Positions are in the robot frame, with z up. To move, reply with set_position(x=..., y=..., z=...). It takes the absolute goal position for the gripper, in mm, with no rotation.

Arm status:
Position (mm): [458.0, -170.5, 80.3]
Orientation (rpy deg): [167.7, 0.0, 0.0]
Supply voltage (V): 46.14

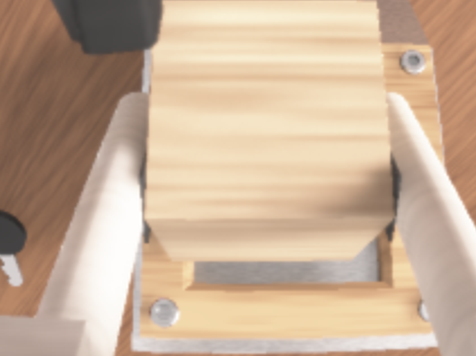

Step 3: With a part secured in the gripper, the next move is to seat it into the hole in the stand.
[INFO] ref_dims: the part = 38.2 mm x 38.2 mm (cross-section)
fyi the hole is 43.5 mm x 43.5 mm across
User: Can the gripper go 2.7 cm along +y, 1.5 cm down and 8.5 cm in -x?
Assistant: set_position(x=373.0, y=-143.5, z=65.3)
